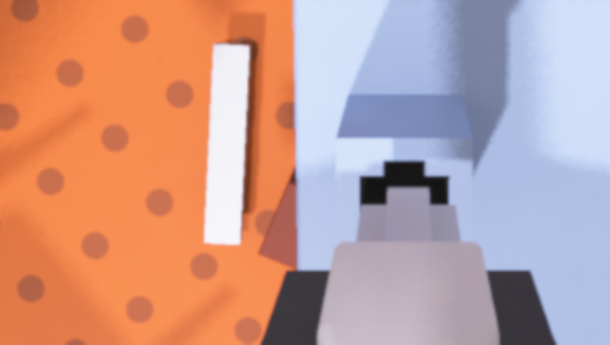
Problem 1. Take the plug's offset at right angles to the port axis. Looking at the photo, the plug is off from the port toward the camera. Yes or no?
Yes

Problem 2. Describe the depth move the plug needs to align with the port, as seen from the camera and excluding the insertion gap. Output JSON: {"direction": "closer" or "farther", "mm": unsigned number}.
{"direction": "farther", "mm": 0.9}

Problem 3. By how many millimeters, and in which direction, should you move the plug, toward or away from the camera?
0.9 mm away from the camera
